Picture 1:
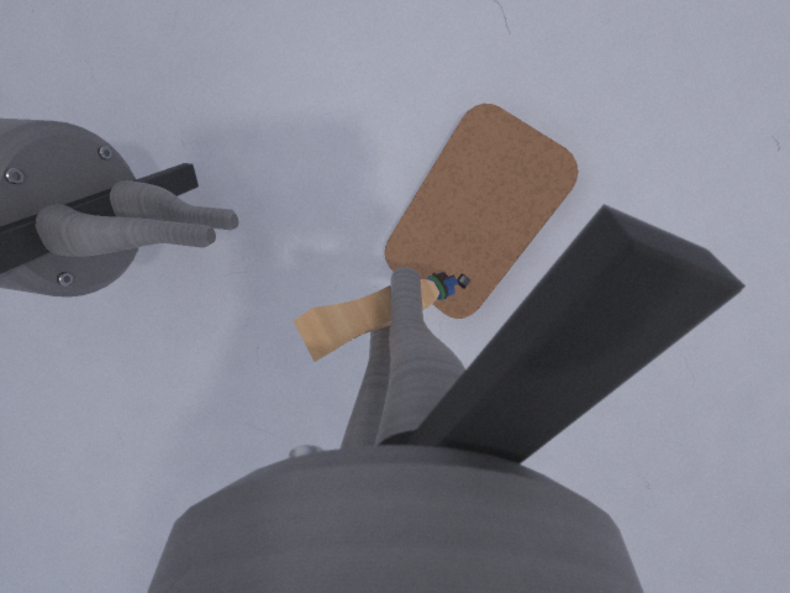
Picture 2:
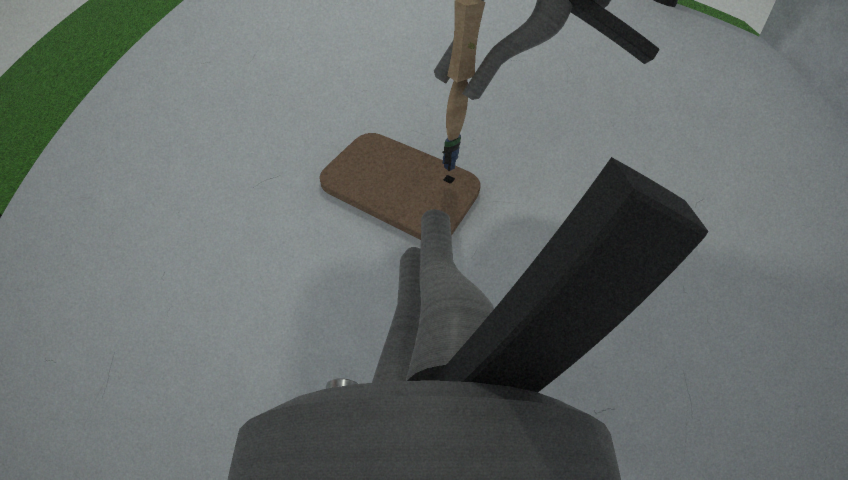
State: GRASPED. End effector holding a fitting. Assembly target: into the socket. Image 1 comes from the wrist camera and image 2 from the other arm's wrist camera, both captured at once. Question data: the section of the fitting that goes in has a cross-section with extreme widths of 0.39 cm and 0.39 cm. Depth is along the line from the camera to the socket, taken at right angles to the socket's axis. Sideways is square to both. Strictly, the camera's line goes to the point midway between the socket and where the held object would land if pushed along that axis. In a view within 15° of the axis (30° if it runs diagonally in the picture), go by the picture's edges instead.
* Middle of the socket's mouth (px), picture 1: (463, 281)
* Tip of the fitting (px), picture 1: (452, 281)
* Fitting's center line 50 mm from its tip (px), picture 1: (389, 305)
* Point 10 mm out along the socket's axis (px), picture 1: (454, 284)
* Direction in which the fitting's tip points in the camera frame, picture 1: [0.45, -0.16, 0.88]
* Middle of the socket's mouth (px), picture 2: (449, 179)
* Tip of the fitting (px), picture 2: (449, 167)
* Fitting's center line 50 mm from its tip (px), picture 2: (461, 75)
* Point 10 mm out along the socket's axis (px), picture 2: (451, 164)
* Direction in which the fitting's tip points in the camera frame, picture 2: [-0.05, 0.58, 0.81]
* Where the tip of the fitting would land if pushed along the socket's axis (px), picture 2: (447, 181)
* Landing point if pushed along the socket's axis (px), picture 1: (459, 278)

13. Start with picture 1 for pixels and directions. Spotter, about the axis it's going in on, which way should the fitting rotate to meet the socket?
Counterclockwise

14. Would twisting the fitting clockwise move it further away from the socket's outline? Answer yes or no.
Yes

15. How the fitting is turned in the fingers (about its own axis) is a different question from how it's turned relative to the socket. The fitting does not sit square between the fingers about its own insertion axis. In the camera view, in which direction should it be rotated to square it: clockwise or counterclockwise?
Counterclockwise

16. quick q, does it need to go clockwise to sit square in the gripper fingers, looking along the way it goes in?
no

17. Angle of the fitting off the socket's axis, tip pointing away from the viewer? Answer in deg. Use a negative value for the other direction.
0

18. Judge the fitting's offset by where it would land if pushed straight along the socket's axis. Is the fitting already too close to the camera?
No

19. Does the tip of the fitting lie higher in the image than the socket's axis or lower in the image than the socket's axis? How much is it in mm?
Higher, 1.4 mm

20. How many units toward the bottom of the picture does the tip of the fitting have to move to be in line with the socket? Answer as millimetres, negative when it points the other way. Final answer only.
1.4

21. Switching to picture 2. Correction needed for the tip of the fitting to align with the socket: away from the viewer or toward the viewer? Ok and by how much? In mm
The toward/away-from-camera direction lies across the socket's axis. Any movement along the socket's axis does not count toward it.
Away, 1.5 mm

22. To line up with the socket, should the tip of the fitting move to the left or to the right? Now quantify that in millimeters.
Right, 0.7 mm
